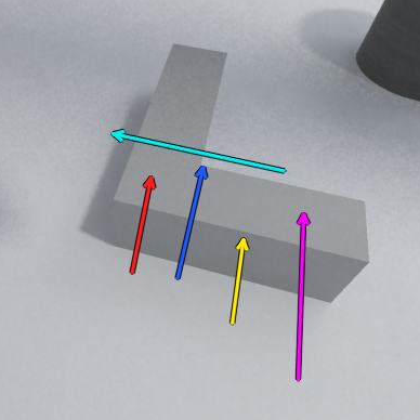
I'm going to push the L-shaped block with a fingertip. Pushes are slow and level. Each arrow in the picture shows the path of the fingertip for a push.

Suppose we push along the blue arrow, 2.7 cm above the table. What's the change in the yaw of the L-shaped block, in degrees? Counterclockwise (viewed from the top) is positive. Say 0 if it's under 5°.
0
